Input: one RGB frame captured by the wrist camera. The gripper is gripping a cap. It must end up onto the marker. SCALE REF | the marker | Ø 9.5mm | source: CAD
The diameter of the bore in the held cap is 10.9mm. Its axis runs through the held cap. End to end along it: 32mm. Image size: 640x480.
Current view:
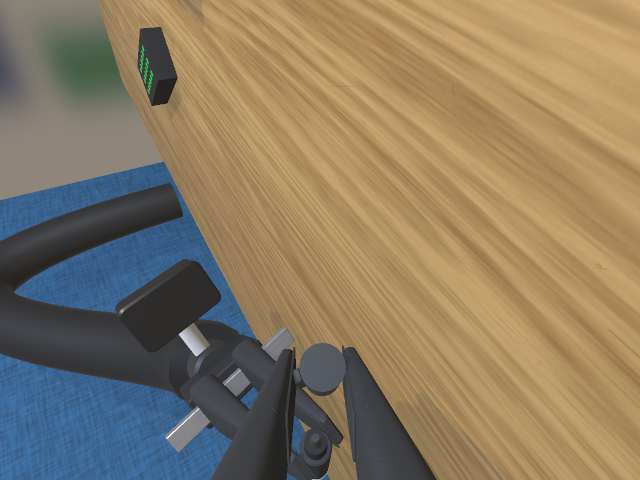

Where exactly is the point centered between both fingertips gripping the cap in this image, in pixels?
x=319, y=365
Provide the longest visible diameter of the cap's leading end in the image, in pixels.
39
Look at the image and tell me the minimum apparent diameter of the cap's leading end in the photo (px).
37
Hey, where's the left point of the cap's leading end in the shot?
x=303, y=376
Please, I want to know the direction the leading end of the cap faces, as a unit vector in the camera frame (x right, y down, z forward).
[0.00, 0.44, 0.90]
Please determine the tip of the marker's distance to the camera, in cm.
14.6 cm
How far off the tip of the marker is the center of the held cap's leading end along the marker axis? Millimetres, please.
Hard to tell from nearly end-on: roughly 0 to 6 mm. A look from the side would settle it.
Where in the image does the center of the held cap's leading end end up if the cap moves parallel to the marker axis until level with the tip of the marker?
x=322, y=378
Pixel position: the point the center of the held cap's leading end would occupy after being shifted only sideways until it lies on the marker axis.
x=315, y=436
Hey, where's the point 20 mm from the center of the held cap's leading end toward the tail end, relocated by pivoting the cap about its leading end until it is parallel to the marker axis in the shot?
x=322, y=357
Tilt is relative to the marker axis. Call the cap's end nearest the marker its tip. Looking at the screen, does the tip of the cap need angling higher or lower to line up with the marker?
Lower
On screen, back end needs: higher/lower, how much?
Higher, 13°
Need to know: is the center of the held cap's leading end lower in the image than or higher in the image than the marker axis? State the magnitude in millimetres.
21.0 mm higher
